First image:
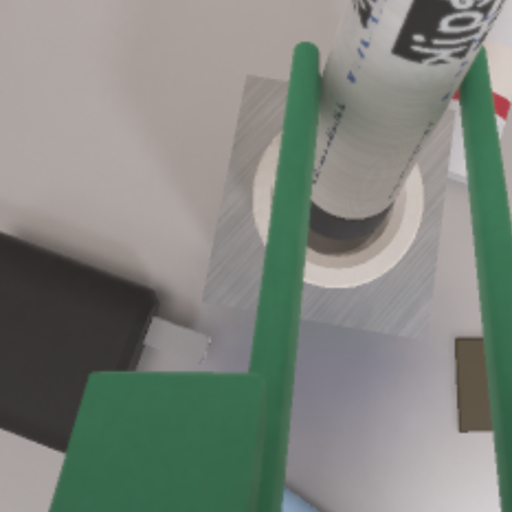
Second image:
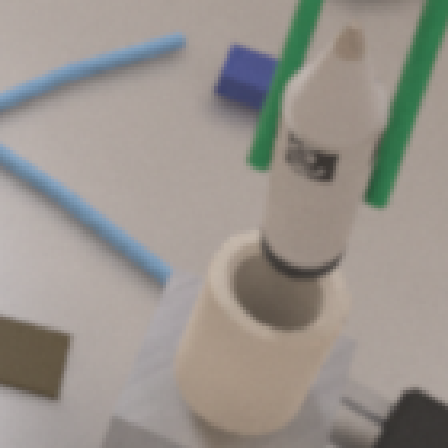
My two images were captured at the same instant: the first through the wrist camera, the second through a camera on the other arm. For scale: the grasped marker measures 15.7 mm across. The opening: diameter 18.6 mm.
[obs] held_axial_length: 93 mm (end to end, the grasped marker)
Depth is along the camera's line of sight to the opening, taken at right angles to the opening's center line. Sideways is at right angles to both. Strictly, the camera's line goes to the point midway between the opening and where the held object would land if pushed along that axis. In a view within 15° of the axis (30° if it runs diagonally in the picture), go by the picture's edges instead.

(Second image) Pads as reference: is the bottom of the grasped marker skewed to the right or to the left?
right
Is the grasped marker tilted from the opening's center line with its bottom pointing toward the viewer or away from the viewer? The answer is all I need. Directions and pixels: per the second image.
away
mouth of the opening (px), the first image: (338, 195)
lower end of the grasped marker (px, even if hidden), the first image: (339, 189)
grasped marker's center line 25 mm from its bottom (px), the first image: (373, 113)
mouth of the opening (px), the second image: (280, 286)
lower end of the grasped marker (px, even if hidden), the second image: (302, 243)
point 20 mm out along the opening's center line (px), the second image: (307, 226)
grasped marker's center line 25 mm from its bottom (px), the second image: (313, 197)
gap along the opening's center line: 15.1 mm
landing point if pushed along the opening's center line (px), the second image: (281, 287)
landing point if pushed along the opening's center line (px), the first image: (336, 193)
